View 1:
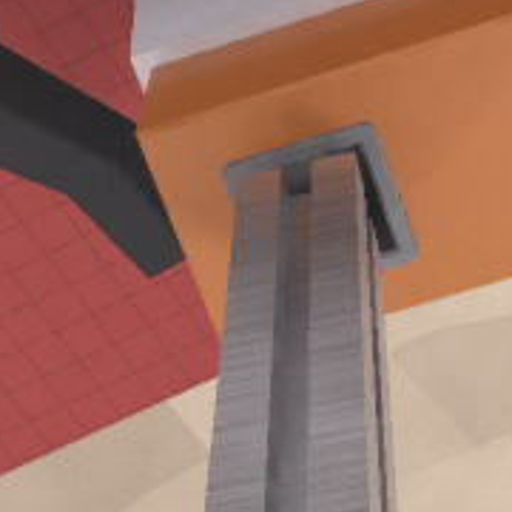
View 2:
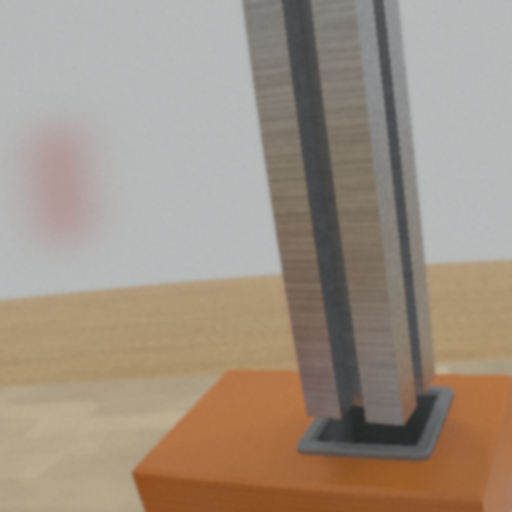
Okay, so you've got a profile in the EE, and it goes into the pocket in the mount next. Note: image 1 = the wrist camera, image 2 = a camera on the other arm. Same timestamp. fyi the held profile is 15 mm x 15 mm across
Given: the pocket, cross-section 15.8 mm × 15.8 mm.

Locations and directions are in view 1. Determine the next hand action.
Turn the profile 5.5 degrees anticlockwise, as seen from its back end. Shift the profile 1.4 mm to the right and 2.3 mm further from the camera. Then slide it straight in.
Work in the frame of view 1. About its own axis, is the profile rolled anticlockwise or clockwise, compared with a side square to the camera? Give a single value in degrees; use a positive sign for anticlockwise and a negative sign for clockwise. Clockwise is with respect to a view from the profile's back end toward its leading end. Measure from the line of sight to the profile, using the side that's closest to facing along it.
14.0
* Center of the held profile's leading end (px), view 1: x=310, y=216
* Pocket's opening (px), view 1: x=320, y=216
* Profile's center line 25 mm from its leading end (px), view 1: x=308, y=312
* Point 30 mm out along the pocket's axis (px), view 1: x=320, y=329
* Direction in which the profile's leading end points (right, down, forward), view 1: [0.00, -0.37, 0.93]
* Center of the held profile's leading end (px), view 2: x=373, y=395
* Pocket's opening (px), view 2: x=378, y=414
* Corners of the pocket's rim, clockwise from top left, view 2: x=346, y=389, x=437, y=392, x=415, y=444, x=313, y=439
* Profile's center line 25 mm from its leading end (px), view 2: x=352, y=234
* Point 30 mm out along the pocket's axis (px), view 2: x=353, y=228
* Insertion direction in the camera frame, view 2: [0.11, 0.90, 0.42]
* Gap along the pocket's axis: 4.9 mm
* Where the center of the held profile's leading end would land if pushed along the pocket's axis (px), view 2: x=377, y=423
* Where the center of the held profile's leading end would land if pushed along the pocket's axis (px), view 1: x=310, y=200
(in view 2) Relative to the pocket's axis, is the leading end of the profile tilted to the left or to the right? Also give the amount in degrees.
0.2 degrees left
